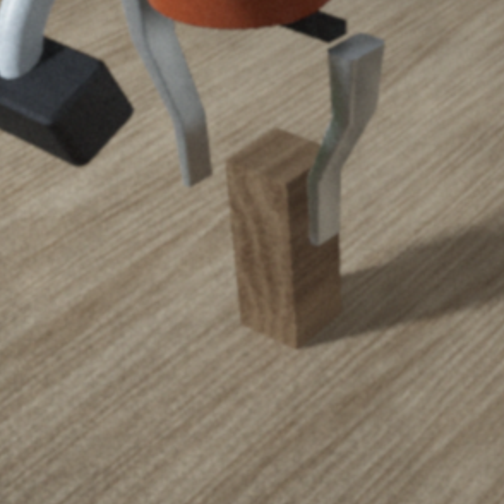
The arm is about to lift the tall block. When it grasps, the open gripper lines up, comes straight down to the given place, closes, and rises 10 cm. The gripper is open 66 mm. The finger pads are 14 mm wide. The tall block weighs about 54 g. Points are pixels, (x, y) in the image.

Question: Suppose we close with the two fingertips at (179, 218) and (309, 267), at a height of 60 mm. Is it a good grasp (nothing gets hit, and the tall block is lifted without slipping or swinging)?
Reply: No
